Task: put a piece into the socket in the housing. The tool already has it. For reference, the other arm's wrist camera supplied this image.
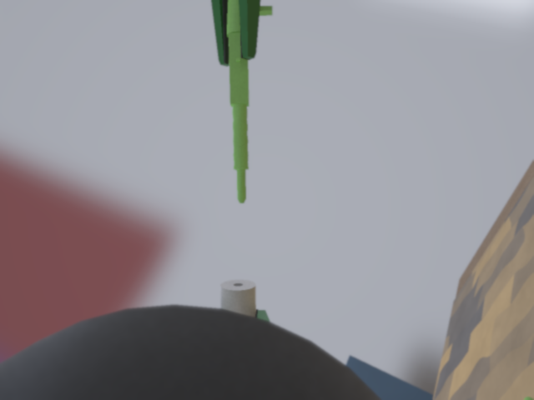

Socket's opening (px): (238, 284)
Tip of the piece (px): (241, 203)
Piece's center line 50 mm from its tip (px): (239, 76)
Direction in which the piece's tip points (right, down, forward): [0.02, 1.00, 0.05]
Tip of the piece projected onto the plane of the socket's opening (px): (242, 286)
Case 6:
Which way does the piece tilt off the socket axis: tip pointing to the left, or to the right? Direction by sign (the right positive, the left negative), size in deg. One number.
1
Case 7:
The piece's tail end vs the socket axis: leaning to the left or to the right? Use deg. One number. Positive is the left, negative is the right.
1
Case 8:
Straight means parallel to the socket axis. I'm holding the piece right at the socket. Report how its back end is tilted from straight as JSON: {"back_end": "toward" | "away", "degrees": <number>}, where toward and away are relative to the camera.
{"back_end": "away", "degrees": 4}
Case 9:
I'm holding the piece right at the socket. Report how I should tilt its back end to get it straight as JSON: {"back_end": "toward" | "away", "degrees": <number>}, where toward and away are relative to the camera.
{"back_end": "toward", "degrees": 4}
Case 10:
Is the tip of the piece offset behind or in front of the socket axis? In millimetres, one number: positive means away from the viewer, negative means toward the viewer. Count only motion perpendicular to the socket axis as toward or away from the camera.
-2.0
